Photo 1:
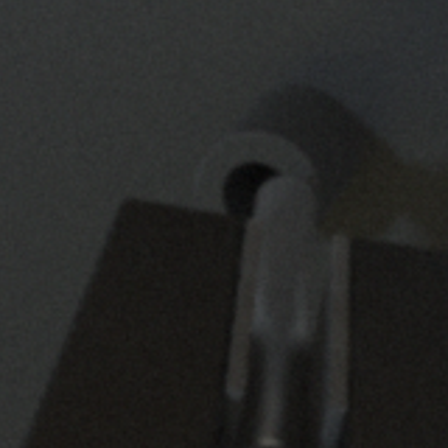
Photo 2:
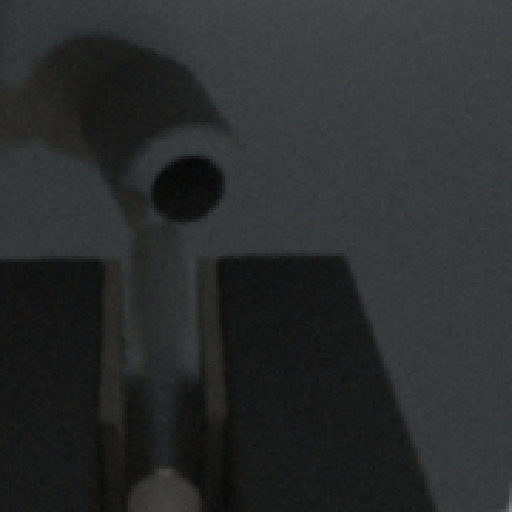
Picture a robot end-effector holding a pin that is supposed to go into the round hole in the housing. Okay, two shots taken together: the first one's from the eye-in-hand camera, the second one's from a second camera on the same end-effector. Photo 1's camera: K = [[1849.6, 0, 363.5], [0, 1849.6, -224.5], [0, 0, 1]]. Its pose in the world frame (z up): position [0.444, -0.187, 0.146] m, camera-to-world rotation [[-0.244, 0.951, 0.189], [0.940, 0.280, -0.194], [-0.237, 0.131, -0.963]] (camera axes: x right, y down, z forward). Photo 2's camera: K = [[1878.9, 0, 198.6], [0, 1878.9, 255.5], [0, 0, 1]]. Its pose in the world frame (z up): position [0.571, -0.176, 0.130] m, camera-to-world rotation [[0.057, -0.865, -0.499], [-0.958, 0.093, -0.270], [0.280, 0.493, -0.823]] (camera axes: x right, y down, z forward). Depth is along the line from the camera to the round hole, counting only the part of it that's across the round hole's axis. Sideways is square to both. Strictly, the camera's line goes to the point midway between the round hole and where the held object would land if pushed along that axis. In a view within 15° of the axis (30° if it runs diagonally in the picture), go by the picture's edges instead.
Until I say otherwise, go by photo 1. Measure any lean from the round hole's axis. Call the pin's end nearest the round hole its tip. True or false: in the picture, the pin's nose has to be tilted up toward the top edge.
False
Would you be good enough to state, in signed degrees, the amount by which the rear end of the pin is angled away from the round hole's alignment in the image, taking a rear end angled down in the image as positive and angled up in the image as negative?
+7°
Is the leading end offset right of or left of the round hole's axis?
right
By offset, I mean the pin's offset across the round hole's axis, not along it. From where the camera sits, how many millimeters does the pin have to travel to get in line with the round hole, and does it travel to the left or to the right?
3.7 mm, to the left
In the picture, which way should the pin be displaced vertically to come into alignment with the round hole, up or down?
Down
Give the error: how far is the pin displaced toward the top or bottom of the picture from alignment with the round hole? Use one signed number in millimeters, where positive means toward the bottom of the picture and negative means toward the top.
-1.5 mm
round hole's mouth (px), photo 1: [256, 197]
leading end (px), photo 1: [286, 202]
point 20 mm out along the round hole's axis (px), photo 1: [170, 299]
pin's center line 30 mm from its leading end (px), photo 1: [266, 442]
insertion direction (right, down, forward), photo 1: [0.24, -0.13, 0.96]
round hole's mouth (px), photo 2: [187, 189]
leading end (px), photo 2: [160, 248]
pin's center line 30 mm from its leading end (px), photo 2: [163, 474]
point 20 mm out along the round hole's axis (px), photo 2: [271, 330]
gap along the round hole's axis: 4.3 mm
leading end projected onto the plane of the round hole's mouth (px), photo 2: [145, 220]
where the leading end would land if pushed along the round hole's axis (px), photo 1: [302, 182]
